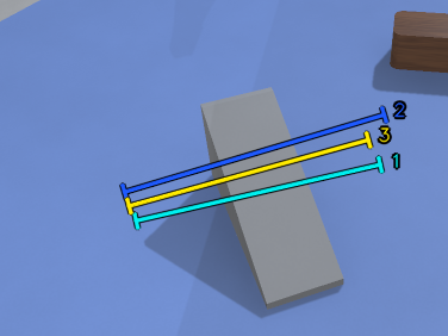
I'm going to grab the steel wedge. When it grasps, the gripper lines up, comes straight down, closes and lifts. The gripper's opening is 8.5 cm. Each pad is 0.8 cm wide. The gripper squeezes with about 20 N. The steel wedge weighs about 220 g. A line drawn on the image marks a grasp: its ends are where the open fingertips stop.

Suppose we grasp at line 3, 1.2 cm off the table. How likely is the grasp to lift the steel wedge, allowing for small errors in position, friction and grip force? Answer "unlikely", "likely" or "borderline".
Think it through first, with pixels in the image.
Open fingertips: (129, 206) and (368, 139)
Way in: clear.
The fingers overlap it by 1.5 cm from their tips.
Width at the pads: 2.4 cm
Once gripped, the pads press on it head-on.
Weight: about 220 g
Center of mass: (261, 184), 0.6 cm horizontally from the middle of where it's gripped
The pads can hold that.
Answer: likely
